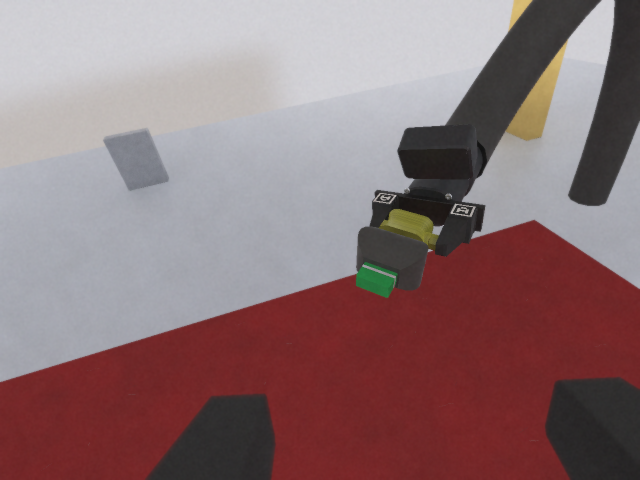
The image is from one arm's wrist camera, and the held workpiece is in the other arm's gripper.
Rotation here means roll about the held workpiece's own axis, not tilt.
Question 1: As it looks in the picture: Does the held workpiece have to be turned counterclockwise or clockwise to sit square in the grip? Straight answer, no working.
Counterclockwise
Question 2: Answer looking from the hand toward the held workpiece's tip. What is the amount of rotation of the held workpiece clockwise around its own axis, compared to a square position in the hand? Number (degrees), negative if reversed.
-7
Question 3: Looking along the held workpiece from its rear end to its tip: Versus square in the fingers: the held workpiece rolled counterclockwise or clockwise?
Counterclockwise
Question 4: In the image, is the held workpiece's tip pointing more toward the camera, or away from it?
Toward
